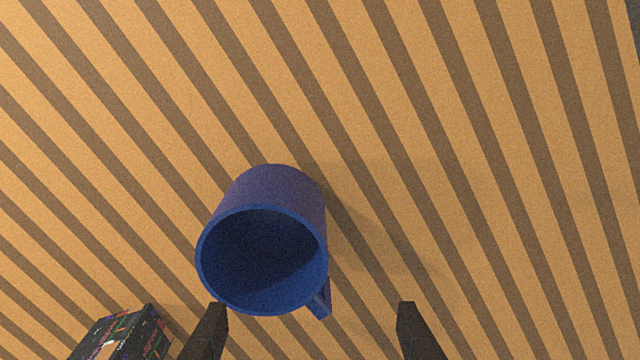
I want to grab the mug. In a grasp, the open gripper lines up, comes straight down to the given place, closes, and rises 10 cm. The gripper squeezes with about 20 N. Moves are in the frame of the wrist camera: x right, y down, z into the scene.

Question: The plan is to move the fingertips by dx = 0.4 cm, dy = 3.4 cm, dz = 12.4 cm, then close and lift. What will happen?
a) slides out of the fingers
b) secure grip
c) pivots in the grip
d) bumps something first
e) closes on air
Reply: a

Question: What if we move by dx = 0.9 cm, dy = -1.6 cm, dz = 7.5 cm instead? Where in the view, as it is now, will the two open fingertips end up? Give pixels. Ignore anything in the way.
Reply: (270, 248) and (384, 248)

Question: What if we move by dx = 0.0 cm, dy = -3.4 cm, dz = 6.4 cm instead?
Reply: (255, 225) and (375, 225)

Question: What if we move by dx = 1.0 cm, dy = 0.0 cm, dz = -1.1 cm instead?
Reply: (243, 327) and (425, 326)

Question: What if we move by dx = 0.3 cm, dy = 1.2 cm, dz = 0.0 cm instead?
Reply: (234, 341) and (403, 340)
